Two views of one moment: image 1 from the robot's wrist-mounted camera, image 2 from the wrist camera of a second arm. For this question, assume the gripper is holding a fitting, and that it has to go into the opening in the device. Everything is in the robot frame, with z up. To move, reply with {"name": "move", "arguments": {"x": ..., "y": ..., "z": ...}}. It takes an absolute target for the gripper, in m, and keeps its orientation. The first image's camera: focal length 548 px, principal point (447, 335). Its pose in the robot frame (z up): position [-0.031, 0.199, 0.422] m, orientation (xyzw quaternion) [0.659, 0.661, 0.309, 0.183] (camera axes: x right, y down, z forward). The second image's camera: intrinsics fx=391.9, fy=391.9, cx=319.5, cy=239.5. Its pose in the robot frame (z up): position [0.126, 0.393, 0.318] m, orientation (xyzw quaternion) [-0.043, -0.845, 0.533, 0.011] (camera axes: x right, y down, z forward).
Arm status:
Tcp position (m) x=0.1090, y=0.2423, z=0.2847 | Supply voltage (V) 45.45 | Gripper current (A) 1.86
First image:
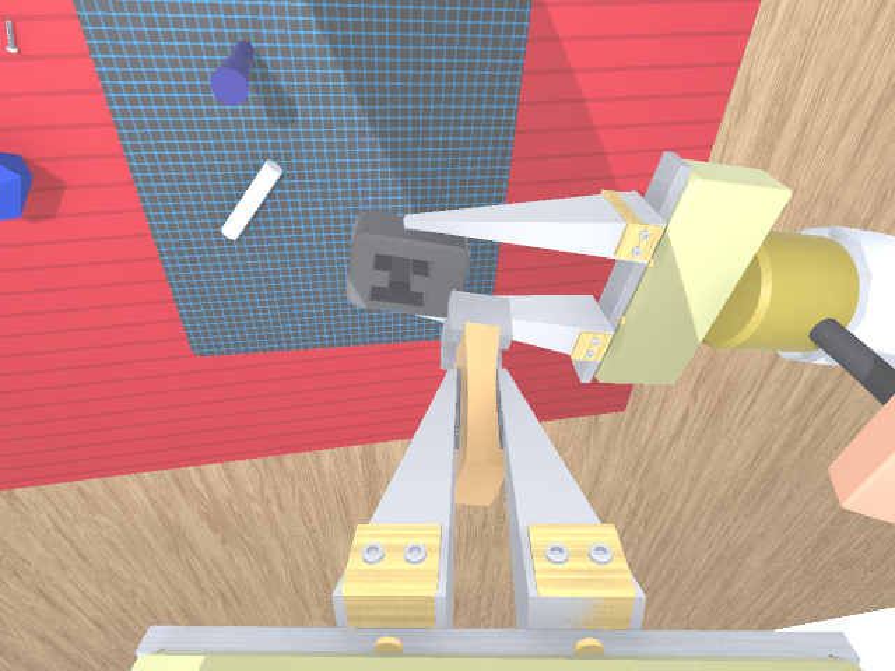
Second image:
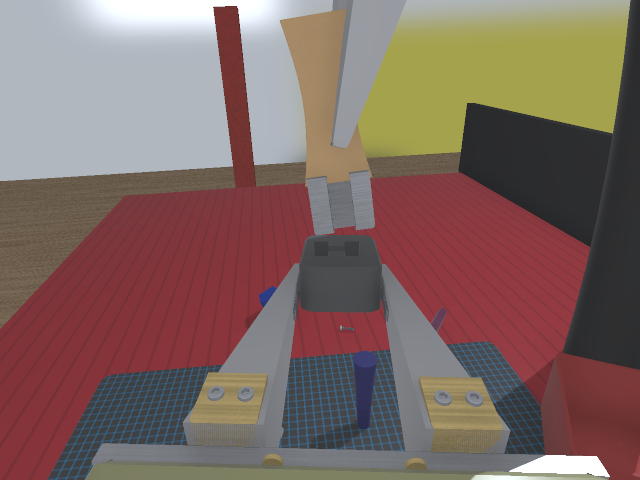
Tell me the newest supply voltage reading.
45.45 V

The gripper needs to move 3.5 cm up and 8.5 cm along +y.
{"name": "move", "arguments": {"x": 0.1090, "y": 0.3273, "z": 0.3197}}
